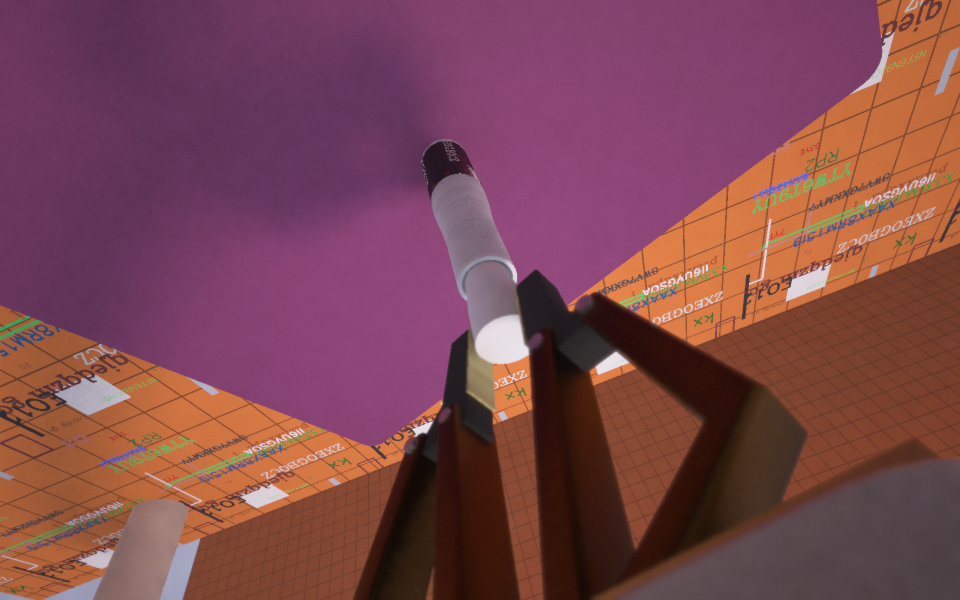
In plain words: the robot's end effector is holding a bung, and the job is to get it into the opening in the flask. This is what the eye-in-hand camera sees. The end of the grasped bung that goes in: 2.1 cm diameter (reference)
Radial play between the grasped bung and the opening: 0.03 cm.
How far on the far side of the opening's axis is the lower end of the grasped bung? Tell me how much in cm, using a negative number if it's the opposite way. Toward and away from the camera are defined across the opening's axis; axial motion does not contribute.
-0.60
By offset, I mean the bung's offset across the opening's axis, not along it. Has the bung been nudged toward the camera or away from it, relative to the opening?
Toward it
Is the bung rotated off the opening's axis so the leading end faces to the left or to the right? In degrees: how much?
0.4° right
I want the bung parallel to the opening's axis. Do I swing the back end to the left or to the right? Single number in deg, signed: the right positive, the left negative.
0.4
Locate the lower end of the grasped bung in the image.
(487, 279)
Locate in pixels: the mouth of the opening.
(487, 281)
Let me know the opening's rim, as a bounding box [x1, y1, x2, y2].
[461, 260, 513, 302]
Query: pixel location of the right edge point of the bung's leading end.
(508, 272)
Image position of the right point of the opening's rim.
(512, 273)
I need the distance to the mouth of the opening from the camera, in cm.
17.3 cm
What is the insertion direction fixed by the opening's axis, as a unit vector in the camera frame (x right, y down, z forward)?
[-0.20, -0.62, 0.76]
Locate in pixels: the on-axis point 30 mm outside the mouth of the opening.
(505, 331)
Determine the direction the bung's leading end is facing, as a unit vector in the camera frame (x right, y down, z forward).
[-0.19, -0.62, 0.76]
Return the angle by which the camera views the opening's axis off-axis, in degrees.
38.5
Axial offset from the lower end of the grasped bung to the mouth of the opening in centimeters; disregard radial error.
0.61 cm
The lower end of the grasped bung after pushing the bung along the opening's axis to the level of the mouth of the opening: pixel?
(484, 270)
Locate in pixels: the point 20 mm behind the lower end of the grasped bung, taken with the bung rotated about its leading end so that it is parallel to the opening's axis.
(499, 312)
